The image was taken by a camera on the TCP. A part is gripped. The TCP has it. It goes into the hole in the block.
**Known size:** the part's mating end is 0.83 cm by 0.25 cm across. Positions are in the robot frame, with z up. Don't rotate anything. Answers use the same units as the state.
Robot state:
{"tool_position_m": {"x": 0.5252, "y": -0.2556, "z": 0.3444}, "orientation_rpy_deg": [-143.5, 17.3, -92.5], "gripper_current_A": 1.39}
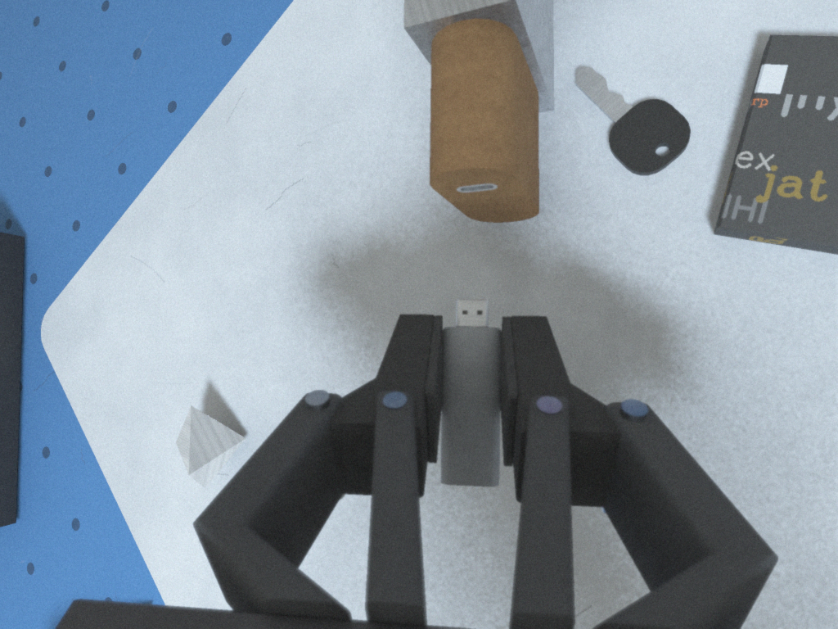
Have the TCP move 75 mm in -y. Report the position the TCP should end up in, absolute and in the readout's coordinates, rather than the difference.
{"x": 0.5252, "y": -0.3306, "z": 0.3444}
